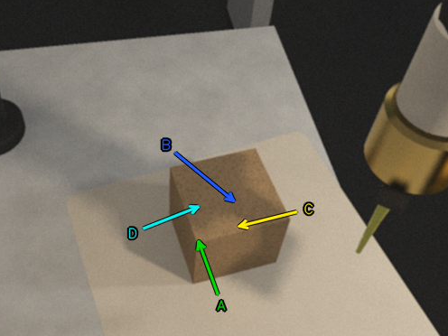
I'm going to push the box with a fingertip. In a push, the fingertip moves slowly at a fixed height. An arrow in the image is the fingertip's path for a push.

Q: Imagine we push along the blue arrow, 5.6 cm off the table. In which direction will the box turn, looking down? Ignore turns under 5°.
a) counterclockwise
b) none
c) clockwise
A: c
